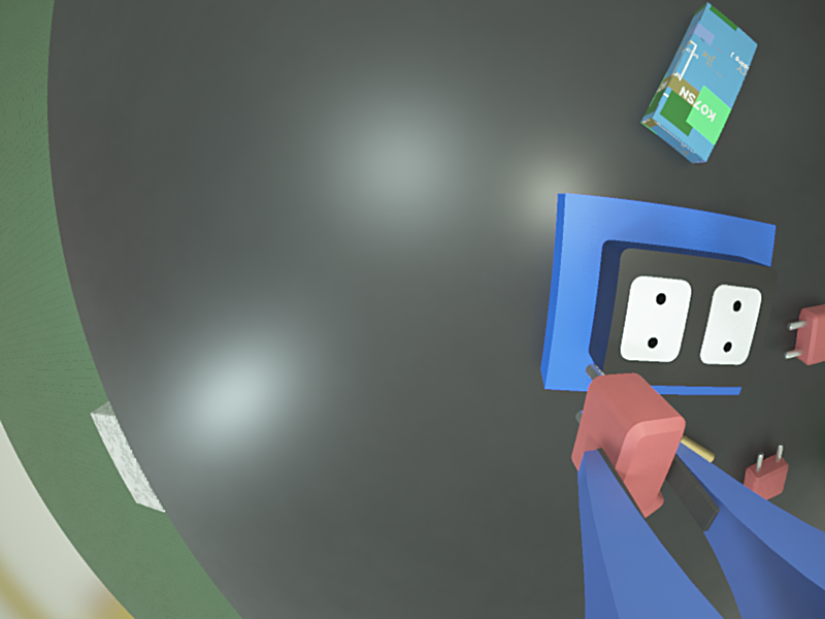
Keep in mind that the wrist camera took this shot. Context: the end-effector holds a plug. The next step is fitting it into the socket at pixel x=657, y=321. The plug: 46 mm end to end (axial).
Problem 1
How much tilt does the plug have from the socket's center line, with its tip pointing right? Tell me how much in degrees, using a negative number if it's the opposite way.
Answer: -12
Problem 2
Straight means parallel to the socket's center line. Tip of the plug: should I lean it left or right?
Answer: Right.
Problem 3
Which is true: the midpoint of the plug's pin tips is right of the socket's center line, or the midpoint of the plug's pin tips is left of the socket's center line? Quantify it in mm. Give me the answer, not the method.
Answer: Left, 34 mm
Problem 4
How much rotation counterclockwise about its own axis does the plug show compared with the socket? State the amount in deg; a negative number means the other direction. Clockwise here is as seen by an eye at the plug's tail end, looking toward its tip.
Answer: 0
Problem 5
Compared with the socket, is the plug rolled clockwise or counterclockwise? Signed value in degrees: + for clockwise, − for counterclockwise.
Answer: 0
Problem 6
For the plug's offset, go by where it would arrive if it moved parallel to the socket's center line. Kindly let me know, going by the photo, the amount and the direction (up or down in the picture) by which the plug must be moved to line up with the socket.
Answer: Up, 20 mm
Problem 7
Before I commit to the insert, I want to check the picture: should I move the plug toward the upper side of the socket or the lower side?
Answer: Move it toward the upper side in the picture.
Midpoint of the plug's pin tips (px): [585, 392]
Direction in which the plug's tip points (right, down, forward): [0.00, -0.31, 0.95]
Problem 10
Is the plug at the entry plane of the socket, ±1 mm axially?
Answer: No
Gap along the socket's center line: 26 mm
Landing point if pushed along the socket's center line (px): [573, 362]
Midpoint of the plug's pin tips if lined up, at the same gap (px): [682, 343]
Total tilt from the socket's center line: 12°
